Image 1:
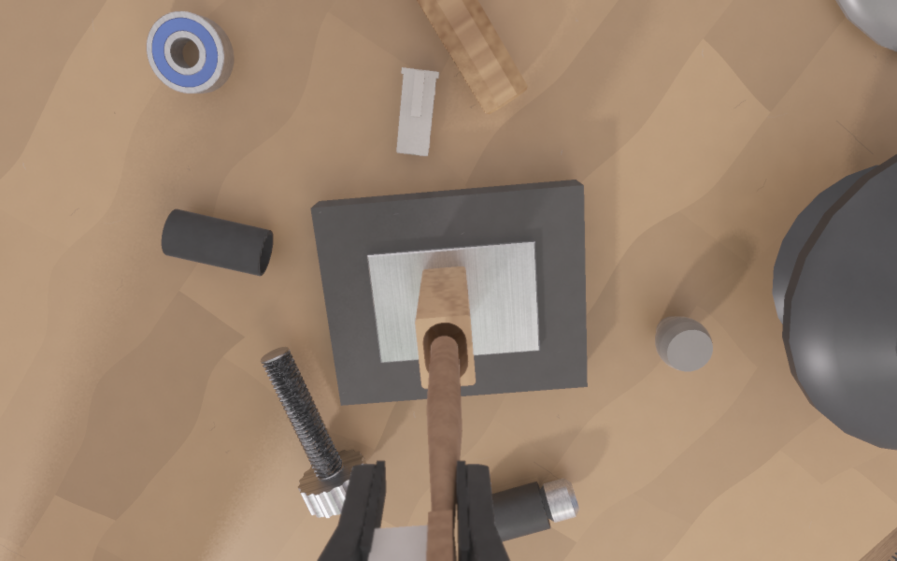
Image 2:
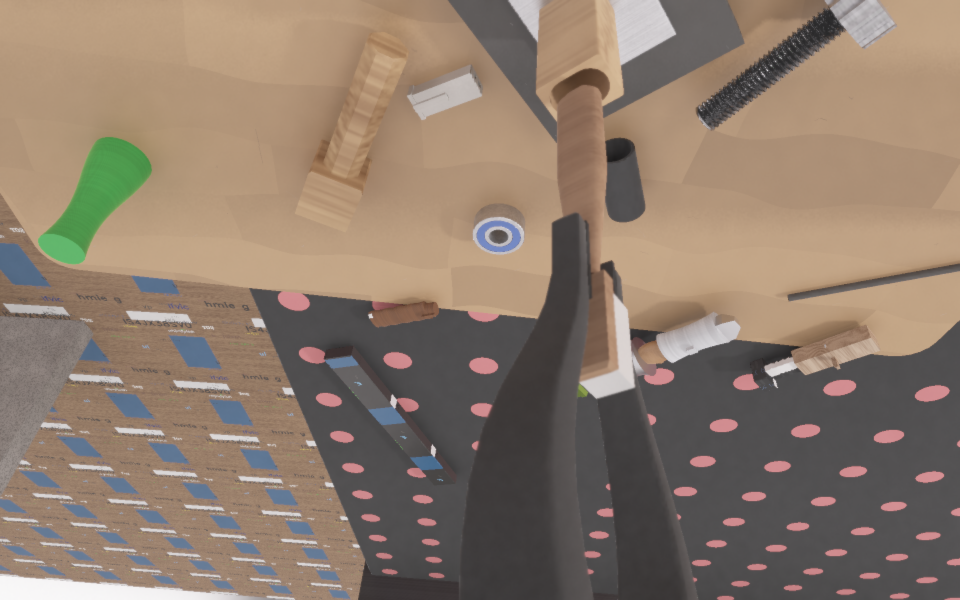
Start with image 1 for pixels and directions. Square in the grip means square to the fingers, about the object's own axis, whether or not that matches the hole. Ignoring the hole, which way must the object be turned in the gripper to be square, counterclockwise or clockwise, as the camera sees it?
It must be turned clockwise in the gripper.
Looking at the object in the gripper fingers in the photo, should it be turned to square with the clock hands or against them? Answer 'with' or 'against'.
with
